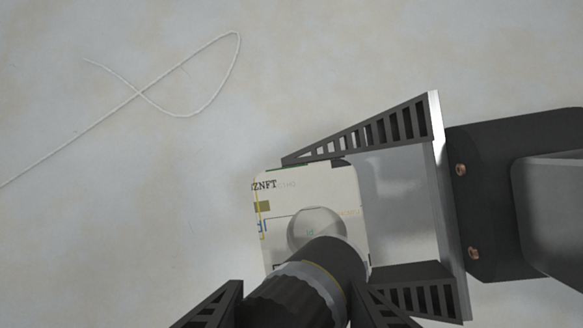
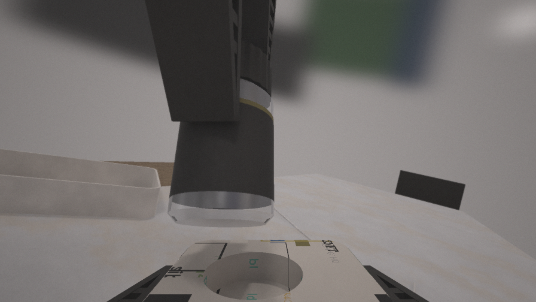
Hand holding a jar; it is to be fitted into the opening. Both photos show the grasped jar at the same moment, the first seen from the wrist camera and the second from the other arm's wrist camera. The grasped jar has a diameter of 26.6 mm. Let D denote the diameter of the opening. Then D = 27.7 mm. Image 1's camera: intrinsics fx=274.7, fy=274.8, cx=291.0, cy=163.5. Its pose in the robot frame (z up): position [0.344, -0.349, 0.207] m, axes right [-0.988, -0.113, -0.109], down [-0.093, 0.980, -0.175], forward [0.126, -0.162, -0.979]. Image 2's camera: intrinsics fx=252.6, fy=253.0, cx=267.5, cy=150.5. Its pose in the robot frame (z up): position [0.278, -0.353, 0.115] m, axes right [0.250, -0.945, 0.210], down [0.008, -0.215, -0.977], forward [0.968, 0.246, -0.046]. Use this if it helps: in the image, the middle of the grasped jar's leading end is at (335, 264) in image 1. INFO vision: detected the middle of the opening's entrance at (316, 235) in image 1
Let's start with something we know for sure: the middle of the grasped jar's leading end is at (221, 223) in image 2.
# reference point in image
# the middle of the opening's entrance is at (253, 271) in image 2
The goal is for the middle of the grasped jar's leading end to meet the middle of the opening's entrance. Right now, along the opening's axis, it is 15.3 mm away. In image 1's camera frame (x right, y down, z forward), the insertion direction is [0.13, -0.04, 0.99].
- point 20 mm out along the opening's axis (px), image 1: (314, 251)
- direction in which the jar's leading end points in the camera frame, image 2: [0.00, 0.93, -0.36]
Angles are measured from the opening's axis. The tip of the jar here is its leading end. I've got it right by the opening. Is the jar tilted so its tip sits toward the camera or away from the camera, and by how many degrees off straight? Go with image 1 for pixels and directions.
Tip toward the camera, 4°
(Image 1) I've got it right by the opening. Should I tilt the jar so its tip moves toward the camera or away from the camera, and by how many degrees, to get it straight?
Tip away from the camera, 4°
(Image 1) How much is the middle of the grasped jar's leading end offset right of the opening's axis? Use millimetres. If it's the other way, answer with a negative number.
+8
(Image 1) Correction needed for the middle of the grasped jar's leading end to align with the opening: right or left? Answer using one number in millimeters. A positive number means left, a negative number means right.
+8
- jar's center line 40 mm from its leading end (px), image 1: (286, 326)
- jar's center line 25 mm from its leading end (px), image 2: (227, 134)
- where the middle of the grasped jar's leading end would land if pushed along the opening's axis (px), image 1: (334, 250)
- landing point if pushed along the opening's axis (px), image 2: (221, 284)
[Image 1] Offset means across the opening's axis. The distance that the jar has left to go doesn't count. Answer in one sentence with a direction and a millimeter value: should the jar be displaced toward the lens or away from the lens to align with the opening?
It should be displaced 6 mm toward the lens.
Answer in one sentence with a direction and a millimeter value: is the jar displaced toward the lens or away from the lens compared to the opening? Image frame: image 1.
It is displaced 6 mm away from the lens.
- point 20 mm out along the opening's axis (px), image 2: (253, 200)
